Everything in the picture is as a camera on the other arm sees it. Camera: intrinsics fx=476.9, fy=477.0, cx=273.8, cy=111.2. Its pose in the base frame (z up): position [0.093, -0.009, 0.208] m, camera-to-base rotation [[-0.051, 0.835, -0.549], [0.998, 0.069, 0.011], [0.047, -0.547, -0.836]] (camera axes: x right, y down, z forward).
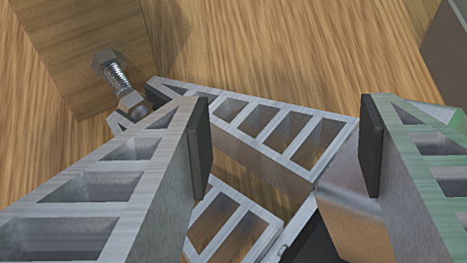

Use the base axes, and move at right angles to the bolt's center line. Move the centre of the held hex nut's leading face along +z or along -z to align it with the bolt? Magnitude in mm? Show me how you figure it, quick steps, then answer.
Move right ≈ 0.0 mm, along [-0.57, 0.82, 0.09]
Move to the far side ≈ 0.0 mm, along [-0.05, 0.07, -1.00]
z: 0.0 × 0.09 + 0.0 × -1.0 = 0.0 mm
So: 0.0 mm
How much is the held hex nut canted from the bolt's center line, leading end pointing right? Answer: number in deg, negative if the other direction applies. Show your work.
Leading end at (130, 102)
10 mm back along its center line: (143, 117)
If it were straight, that would be at (140, 119)
The difference has a component of 4.6 px right
At about 2.45 px/mm, that's 4.6 / 2.45 = 1.9 mm
Its rear end leans asin(1.9 / 10) = 11° that way, so its leading end points left
So: -11
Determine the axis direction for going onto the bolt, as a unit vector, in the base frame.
[-0.82, -0.57, 0.00]
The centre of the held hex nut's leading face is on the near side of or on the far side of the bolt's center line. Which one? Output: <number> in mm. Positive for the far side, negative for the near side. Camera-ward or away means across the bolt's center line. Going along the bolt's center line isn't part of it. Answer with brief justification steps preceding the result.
Leading end at (130, 102), bolt at (125, 94)
Gap along the axis ≈ 5.2 mm
Pushed straight on, it lands at (125, 94)
Its miss has a component of 0.0 px to the near side
Scale that way ≈ 1.42 px/mm
Offset = 0.0 / 1.42 = 0.0 mm
So: 0.0
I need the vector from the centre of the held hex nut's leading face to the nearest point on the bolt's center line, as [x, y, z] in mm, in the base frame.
[0.0, 0.0, 0.0]
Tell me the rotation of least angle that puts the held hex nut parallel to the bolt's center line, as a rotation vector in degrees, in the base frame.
[-1, 1, -11]
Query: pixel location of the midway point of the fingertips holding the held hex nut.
(135, 108)
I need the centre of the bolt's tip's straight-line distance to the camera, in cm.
21.7 cm
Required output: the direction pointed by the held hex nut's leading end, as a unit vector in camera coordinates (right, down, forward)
[-0.68, -0.62, 0.39]
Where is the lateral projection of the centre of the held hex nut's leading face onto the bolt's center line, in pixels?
(130, 102)
